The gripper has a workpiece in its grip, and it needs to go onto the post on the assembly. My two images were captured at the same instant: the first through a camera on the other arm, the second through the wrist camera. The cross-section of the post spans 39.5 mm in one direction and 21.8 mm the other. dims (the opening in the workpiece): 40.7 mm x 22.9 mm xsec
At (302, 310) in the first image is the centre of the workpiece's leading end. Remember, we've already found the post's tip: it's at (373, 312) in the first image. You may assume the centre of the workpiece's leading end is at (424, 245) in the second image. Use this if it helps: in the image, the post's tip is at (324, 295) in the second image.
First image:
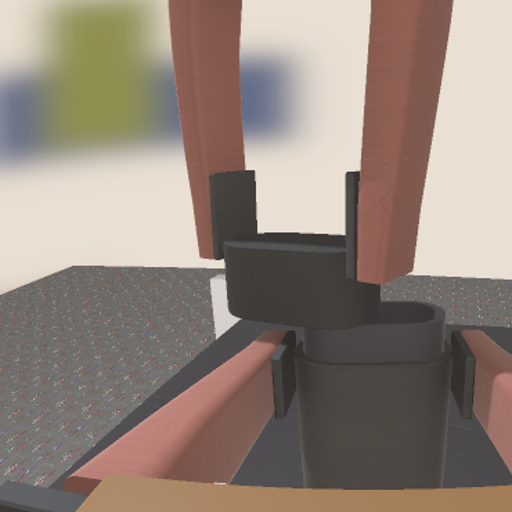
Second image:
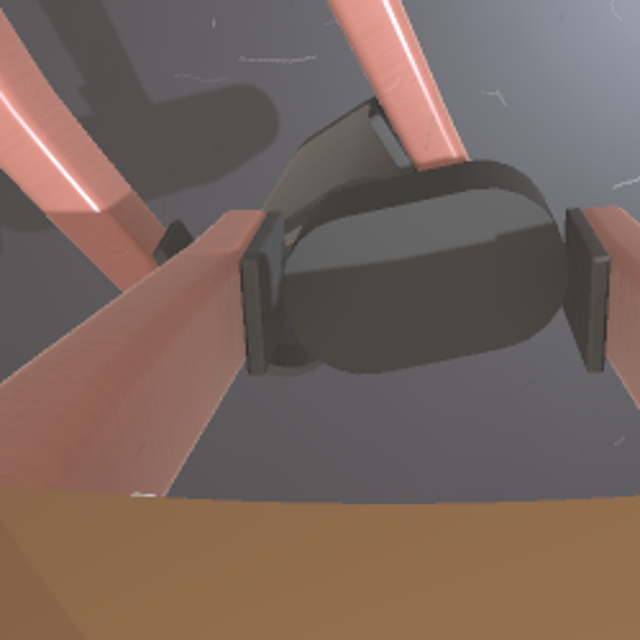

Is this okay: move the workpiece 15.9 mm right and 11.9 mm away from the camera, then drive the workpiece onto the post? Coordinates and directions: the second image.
No. That move goes the wrong way. Turn the workpiece 20° counterclockwise, as seen from its rear end. Shift the workpiece 15.9 mm left and 11.9 mm away from the camera. Then slide it straight on.
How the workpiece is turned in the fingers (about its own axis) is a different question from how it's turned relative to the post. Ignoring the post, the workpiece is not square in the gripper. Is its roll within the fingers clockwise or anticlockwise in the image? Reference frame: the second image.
Anticlockwise
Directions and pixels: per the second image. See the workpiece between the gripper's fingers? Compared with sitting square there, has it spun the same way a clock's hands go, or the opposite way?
It has spun the opposite way to a clock's hands, by 12°.
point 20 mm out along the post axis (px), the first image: (373, 240)
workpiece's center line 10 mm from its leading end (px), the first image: (301, 275)
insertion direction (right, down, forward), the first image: [0.00, 0.96, 0.29]
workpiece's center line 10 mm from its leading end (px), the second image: (424, 264)
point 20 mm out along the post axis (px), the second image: (311, 341)
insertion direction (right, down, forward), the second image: [-0.01, -0.21, 0.98]
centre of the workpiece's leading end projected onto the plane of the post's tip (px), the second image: (424, 245)
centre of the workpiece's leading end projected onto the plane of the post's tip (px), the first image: (302, 310)
